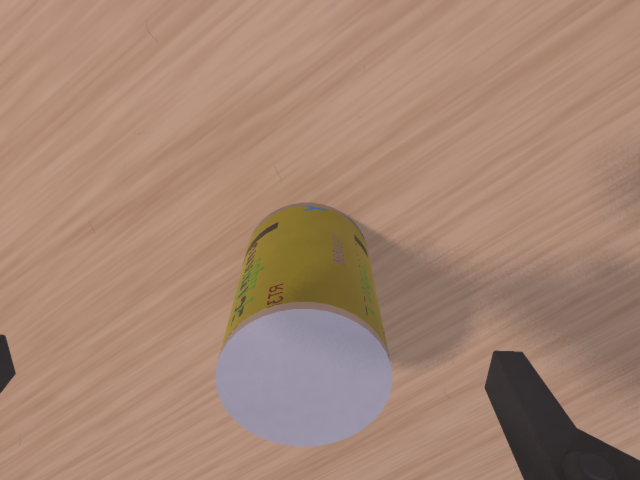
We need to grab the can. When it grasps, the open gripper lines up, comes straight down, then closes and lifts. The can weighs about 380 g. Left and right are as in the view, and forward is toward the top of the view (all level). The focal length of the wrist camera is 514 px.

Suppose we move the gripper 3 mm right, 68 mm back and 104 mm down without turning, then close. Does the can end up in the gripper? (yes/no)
yes

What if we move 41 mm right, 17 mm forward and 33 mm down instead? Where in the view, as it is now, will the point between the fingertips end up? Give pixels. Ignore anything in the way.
(423, 223)

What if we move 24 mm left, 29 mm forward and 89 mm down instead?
(204, 126)

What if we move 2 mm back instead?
(253, 372)

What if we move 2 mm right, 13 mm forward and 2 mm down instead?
(259, 307)
